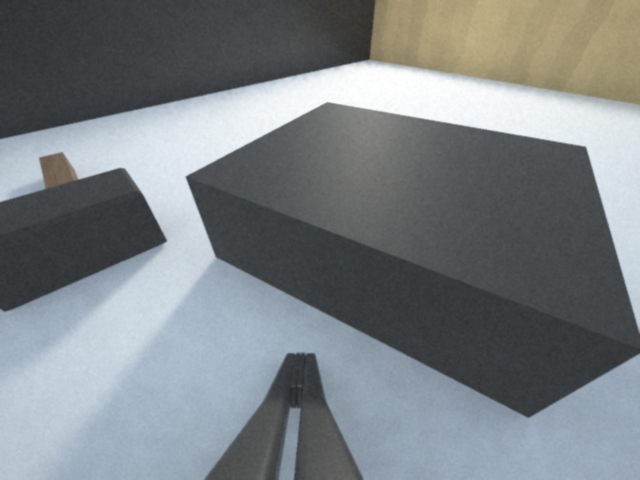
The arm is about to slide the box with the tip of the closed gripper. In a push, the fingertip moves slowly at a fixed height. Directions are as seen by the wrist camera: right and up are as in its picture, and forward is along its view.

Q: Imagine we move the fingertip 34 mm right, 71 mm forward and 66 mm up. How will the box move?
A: It slides, and turns clockwise by about 10° (seen from above).

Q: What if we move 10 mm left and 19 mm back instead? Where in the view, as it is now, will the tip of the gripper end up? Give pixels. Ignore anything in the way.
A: (277, 378)

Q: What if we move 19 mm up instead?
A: (300, 326)
